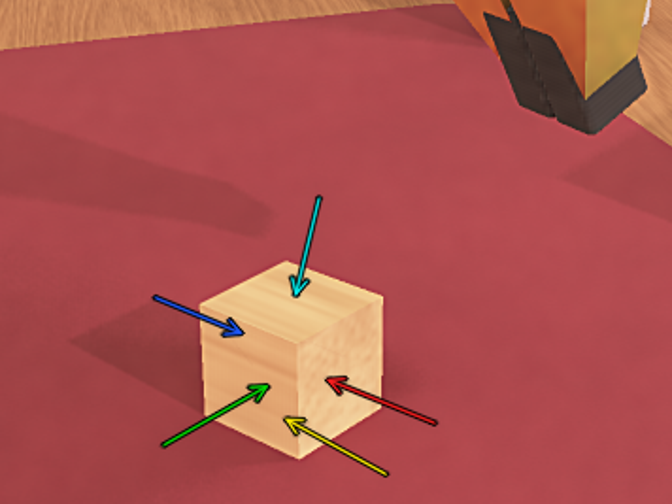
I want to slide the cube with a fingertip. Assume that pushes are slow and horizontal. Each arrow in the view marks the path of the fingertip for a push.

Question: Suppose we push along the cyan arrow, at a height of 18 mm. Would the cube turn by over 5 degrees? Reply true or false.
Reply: true
